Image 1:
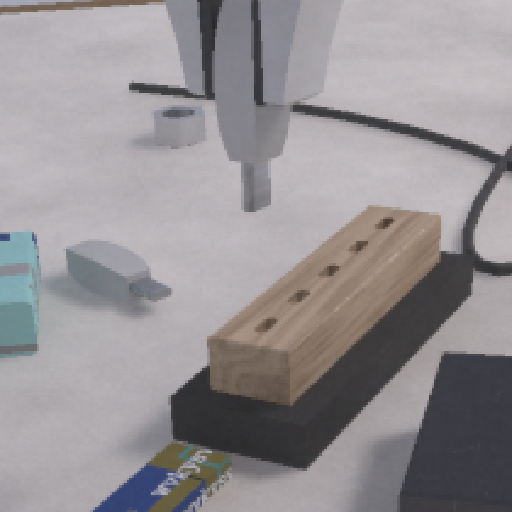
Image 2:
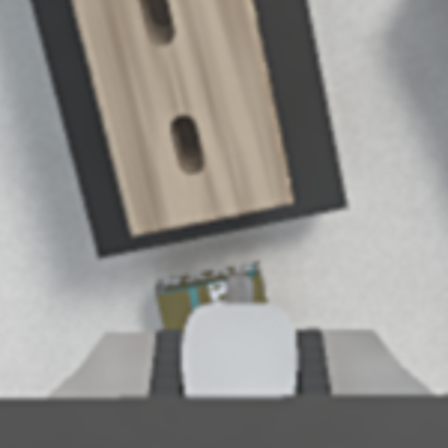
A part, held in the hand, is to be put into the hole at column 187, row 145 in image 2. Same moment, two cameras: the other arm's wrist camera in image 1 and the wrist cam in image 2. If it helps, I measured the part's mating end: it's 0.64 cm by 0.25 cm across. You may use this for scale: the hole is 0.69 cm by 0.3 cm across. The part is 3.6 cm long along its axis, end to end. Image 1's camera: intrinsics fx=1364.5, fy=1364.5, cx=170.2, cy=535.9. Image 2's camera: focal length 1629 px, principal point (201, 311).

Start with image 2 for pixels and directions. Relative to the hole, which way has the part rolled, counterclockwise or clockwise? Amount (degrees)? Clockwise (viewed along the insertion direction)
11 degrees clockwise
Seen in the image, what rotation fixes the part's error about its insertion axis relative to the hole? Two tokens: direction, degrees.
anticlockwise 11
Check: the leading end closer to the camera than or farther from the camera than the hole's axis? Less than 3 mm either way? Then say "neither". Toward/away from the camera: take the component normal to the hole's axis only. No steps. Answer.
farther
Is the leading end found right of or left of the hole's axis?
right
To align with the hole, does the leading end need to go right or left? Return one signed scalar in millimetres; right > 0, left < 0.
-4.9
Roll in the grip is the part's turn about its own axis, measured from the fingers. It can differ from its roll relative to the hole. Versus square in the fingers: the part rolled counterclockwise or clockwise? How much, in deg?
0 degrees
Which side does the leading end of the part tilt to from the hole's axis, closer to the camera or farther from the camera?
farther
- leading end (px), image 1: (256, 207)
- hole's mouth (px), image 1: (265, 325)
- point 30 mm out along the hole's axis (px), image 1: (260, 176)
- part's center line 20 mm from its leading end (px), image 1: (253, 94)
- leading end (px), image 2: (238, 305)
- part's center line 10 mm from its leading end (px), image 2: (239, 346)
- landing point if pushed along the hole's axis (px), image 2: (234, 207)
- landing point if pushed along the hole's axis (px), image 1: (262, 344)
